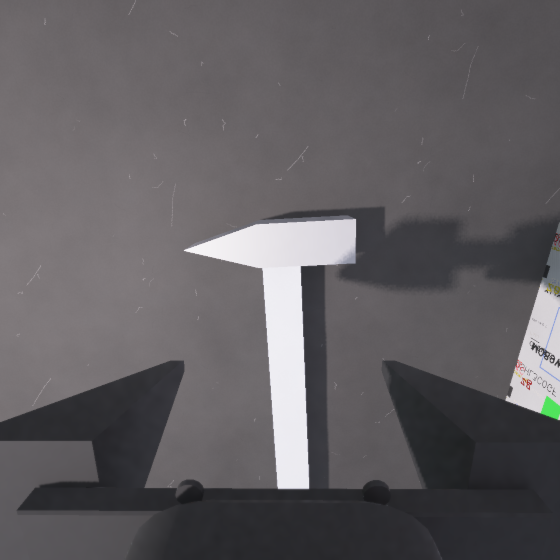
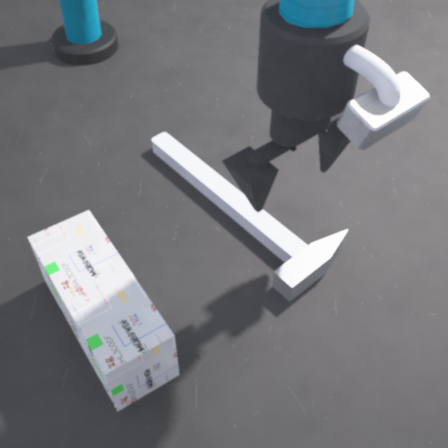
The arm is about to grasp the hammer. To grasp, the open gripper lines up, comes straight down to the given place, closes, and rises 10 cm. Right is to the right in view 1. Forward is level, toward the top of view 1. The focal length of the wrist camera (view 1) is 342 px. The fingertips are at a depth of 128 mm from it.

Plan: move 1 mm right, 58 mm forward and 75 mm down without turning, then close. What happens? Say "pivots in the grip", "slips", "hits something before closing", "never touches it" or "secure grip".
never touches it
